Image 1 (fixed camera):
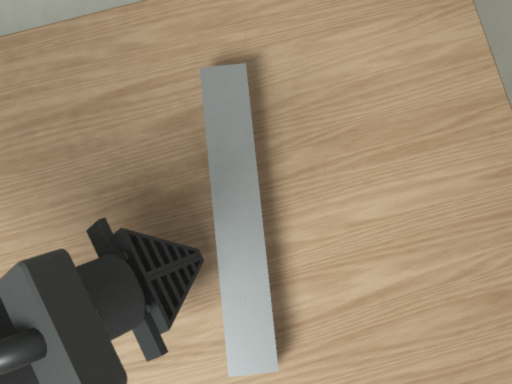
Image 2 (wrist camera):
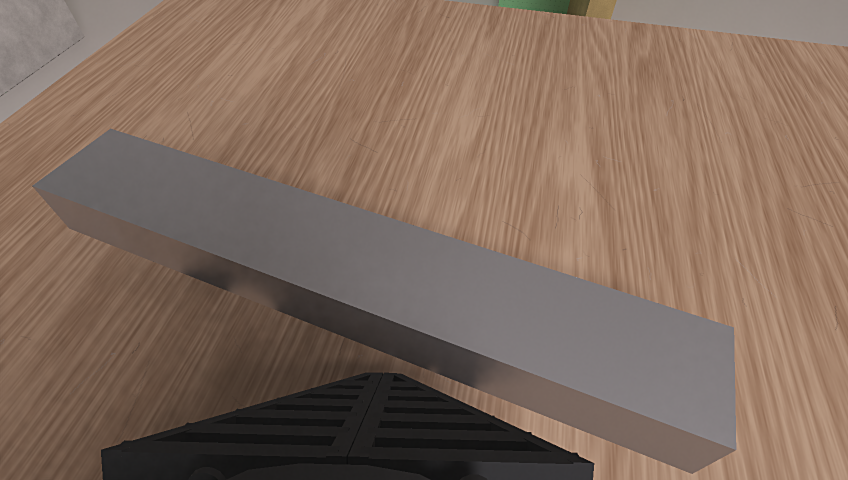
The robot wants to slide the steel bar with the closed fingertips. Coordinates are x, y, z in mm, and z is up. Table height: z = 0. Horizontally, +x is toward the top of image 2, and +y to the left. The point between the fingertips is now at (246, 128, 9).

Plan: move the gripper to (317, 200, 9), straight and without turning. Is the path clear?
No

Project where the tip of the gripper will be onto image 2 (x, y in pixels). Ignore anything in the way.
(190, 204)

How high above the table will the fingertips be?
9 mm
